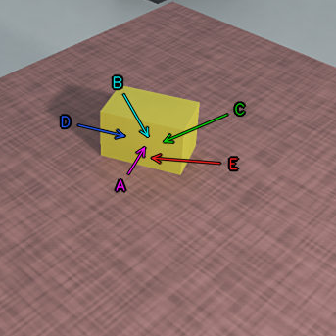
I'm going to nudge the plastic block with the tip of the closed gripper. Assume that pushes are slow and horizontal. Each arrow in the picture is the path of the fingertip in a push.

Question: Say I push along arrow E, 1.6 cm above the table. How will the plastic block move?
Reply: It slides, and turns clockwise by about 30° (seen from above).
